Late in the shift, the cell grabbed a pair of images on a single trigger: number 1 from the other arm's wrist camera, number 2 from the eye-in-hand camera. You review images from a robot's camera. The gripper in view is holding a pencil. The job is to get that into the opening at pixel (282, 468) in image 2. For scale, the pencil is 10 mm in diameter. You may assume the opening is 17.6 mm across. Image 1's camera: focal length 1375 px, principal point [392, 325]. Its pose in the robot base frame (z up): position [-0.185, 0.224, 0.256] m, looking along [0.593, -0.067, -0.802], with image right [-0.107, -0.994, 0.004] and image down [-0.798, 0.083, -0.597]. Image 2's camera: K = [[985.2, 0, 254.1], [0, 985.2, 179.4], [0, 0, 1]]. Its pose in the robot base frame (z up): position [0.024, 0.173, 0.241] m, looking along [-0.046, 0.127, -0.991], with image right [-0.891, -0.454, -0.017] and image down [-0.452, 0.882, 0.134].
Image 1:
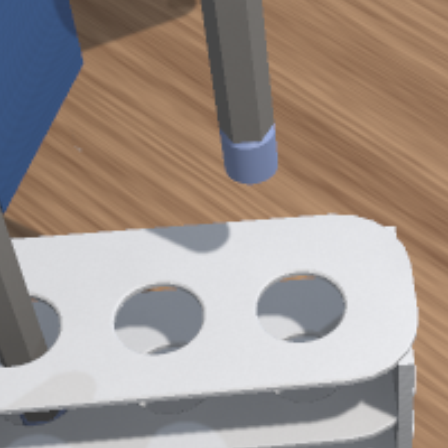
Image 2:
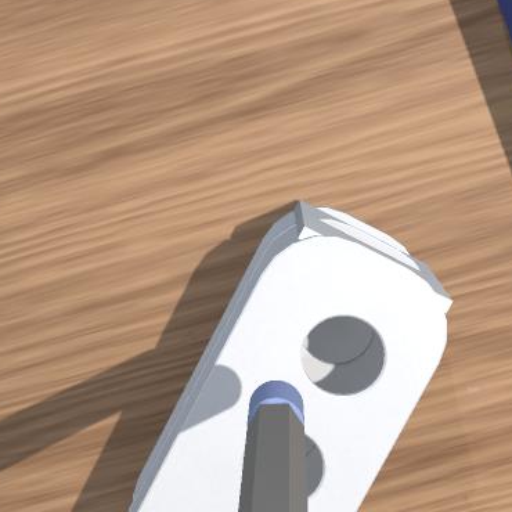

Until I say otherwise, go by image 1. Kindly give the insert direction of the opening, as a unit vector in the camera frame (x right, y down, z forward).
[0.00, 0.60, 0.80]
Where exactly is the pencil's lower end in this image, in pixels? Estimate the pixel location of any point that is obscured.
[251, 168]
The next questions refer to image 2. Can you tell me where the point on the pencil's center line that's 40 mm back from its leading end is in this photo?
[273, 503]
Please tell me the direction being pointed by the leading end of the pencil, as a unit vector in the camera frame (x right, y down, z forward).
[0.03, -0.13, 0.99]
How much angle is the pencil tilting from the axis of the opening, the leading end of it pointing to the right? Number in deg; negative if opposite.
0.9
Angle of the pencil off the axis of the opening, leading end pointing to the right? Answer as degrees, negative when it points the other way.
0.9
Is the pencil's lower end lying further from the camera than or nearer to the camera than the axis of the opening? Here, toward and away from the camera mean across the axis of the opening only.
Nearer
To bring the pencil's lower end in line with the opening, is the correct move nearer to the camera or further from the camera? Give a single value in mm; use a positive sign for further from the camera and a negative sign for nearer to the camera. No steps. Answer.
24.4
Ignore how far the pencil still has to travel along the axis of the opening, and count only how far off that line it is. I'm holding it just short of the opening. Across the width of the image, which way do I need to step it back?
To the right.
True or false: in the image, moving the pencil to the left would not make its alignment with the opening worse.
False
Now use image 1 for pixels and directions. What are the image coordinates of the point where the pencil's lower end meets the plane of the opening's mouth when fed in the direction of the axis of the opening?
[262, 259]
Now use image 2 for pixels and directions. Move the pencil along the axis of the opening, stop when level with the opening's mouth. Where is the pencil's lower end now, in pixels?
[275, 358]
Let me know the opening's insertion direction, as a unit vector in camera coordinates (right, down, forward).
[0.02, -0.13, 0.99]
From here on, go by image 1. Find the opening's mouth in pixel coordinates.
[158, 316]
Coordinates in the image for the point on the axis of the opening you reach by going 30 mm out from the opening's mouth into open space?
[136, 215]
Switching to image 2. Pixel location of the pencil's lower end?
[276, 404]
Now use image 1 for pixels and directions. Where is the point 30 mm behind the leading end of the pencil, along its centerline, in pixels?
[236, 45]
